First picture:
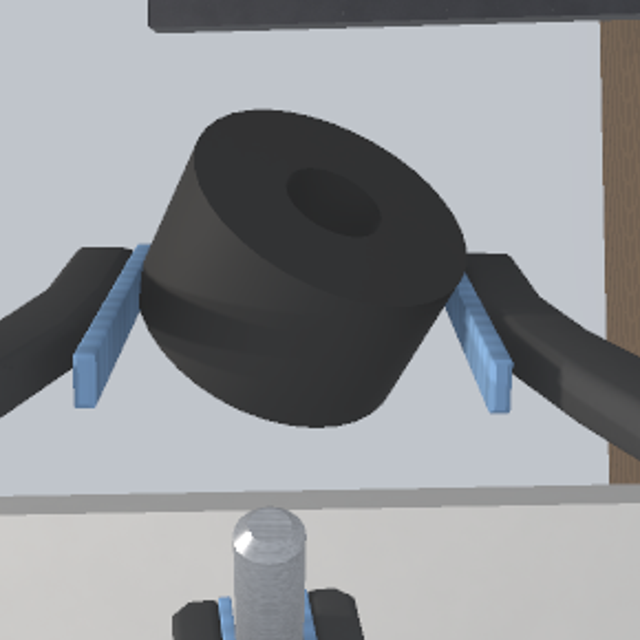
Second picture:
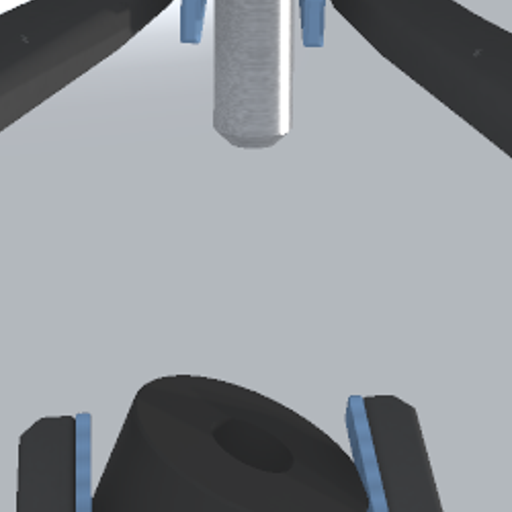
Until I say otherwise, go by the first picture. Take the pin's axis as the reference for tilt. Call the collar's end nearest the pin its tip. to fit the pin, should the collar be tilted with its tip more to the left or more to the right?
right

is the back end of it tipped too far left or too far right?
right

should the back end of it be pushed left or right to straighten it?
left

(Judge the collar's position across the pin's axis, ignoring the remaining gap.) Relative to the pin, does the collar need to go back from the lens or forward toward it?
Back from the lens, 1.9 mm.

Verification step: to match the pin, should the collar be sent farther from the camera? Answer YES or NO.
YES

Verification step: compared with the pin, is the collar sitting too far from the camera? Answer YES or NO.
NO
